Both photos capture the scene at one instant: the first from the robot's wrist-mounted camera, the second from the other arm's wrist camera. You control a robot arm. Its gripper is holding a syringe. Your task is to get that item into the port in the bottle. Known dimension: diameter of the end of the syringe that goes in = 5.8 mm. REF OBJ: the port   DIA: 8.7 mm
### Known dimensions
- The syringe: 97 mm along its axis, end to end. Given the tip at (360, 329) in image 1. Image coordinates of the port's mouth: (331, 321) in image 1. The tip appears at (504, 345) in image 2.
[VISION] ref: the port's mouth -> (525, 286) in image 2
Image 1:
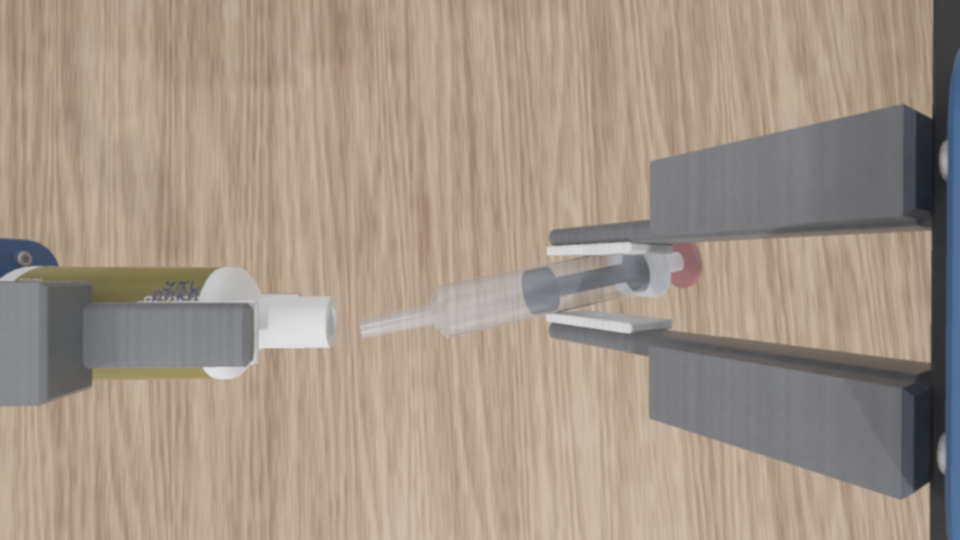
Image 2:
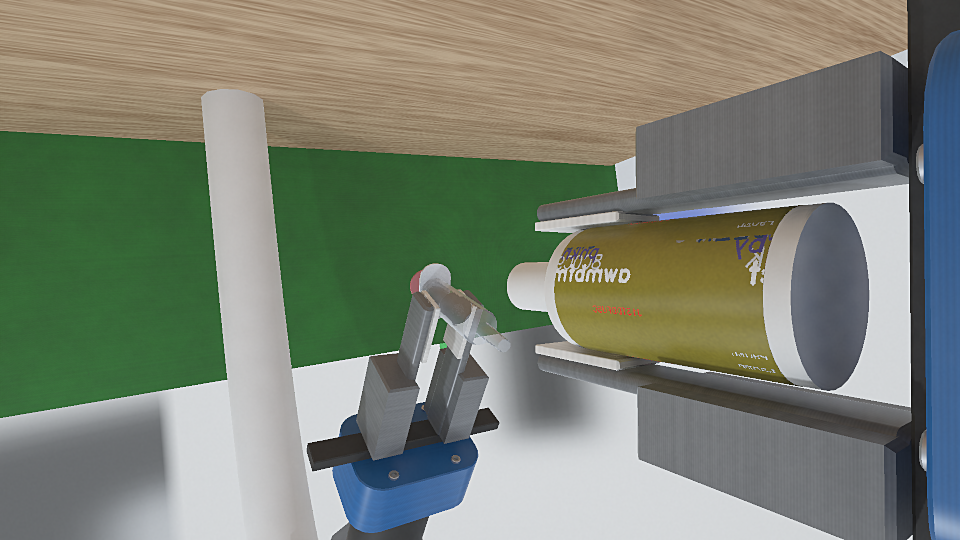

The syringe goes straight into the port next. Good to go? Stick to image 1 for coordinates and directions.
No. Tilt the syringe's back end 12 degrees down in the image and 10 degrees closer to the camera, pivoting on its tip. Shift the syringe 2.0 mm up in the image and 20.4 mm farther from the camera. Then guide it straight in.
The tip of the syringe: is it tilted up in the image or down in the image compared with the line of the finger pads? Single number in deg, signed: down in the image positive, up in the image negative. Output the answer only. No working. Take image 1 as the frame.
11
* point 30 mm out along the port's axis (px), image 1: (433, 321)
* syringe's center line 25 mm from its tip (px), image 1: (455, 308)
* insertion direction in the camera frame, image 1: [-1.00, 0.00, -0.07]
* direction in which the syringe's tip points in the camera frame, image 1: [-0.95, 0.19, -0.26]
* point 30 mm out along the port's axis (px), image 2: (474, 284)
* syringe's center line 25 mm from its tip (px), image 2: (476, 324)
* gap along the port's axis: 12.1 mm
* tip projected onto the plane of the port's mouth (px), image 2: (526, 350)
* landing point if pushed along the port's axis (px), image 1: (311, 329)
